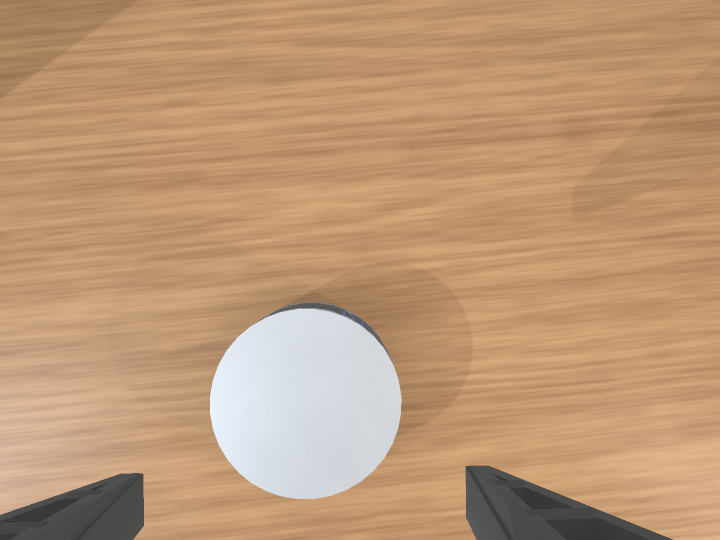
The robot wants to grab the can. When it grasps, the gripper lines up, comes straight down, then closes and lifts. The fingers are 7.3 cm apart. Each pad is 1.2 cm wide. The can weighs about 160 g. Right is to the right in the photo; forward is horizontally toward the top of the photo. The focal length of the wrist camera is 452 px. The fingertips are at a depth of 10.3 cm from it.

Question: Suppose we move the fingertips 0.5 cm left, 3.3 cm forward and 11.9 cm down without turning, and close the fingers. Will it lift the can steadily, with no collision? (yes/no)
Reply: no
